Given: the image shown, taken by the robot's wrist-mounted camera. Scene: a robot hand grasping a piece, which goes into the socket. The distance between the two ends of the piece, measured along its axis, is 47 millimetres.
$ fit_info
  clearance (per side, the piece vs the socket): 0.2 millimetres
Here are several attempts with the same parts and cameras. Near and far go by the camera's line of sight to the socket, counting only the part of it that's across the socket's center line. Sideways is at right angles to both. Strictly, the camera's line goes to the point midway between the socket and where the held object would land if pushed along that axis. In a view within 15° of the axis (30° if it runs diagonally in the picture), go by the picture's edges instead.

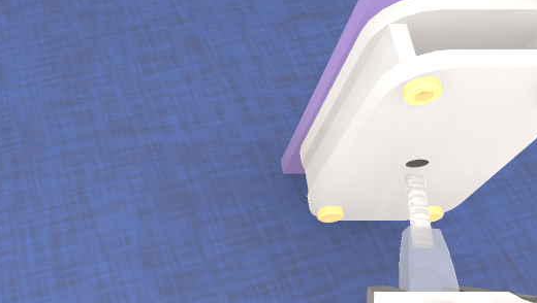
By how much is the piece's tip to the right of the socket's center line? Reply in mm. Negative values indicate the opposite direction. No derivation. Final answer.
-1
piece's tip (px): (414, 176)
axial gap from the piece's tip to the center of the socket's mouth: 2 mm

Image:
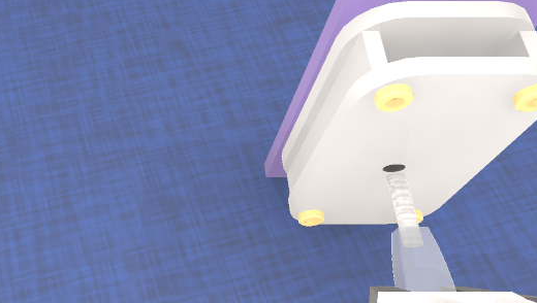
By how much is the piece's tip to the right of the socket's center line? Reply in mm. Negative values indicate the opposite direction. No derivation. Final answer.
0
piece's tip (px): (395, 175)
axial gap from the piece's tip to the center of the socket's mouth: 2 mm

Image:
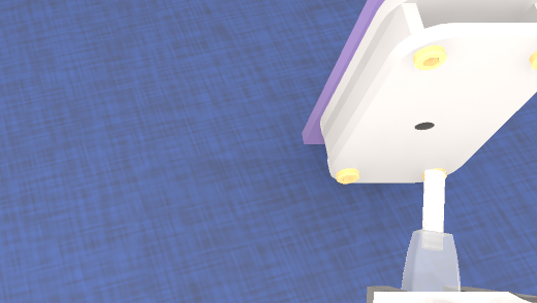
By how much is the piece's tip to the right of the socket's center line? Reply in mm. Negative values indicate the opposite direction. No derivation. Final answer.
-1
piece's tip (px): (434, 171)
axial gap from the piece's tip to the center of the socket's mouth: 22 mm

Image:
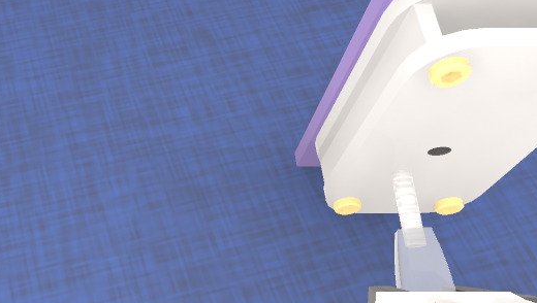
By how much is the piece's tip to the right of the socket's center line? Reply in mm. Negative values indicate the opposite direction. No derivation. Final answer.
-8
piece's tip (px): (400, 172)
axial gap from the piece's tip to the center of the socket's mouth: 3 mm

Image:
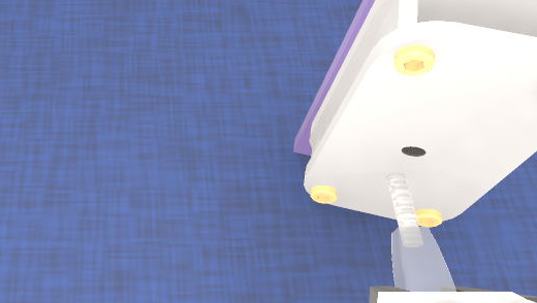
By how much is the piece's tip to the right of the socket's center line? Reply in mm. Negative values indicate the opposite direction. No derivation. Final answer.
-3
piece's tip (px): (395, 175)
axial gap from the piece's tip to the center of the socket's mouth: 3 mm

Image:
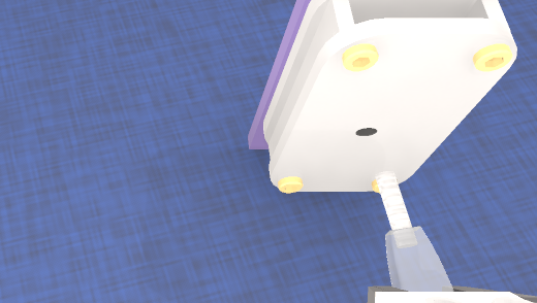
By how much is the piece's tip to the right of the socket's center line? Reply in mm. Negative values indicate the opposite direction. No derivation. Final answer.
1
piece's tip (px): (384, 173)
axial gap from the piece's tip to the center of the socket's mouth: 12 mm

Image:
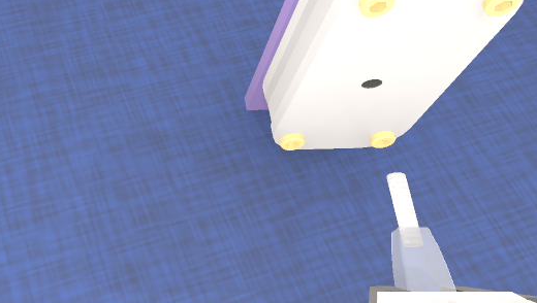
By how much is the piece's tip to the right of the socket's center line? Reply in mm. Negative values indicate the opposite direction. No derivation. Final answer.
-1
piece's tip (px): (395, 175)
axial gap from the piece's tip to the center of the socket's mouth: 22 mm
